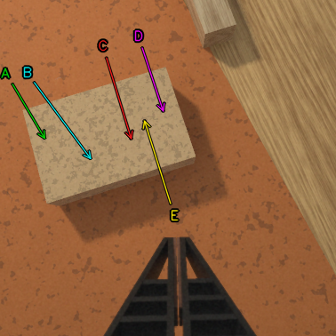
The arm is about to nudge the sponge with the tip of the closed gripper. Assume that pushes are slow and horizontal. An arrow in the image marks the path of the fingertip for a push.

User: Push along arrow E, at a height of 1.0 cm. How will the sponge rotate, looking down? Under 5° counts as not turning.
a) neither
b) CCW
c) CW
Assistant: b
